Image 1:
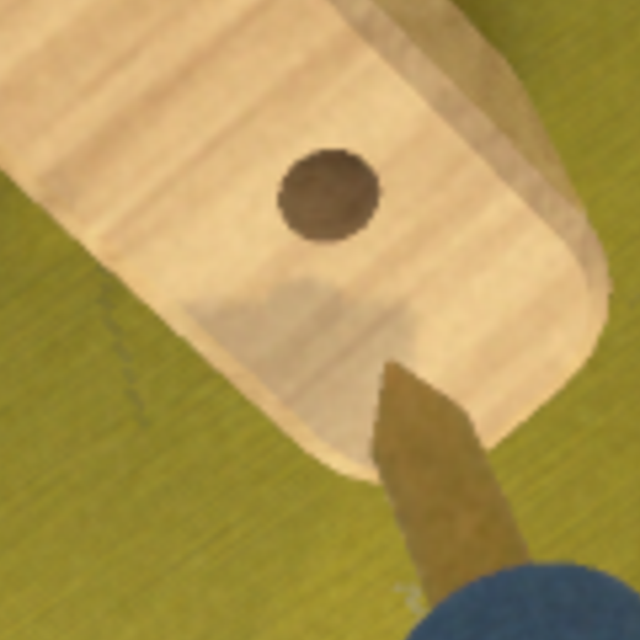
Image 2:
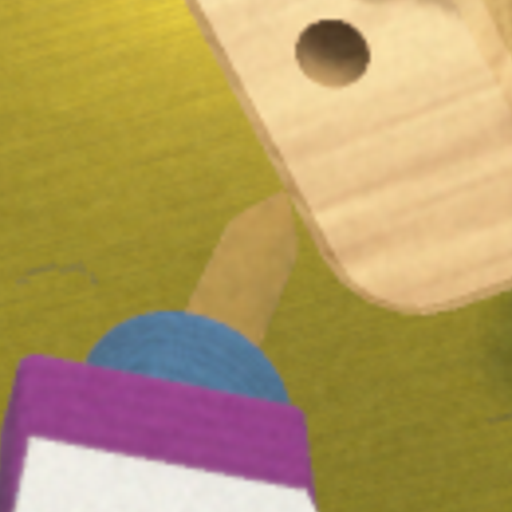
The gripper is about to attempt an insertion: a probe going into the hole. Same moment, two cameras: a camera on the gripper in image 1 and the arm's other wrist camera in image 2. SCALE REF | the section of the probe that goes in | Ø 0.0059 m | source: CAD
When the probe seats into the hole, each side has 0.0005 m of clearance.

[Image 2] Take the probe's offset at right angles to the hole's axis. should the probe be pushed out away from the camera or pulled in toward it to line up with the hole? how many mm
pulled in toward the camera, 1.0 mm

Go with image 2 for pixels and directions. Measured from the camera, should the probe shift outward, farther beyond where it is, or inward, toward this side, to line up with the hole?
Inward

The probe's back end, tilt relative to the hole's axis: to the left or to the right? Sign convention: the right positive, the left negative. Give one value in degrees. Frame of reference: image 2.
-3

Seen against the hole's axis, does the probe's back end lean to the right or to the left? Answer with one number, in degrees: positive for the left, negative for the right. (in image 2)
3
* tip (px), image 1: [391, 366]
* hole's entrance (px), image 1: [329, 196]
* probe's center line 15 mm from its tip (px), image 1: [446, 498]
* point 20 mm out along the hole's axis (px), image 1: [371, 332]
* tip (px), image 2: [283, 195]
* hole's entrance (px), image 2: [332, 53]
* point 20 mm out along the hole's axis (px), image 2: [300, 151]
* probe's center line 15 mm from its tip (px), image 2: [243, 282]
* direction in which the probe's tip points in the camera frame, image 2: [0.25, -0.26, 0.93]
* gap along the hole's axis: 26.3 mm
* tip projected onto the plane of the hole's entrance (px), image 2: [327, 62]
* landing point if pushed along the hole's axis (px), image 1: [332, 182]
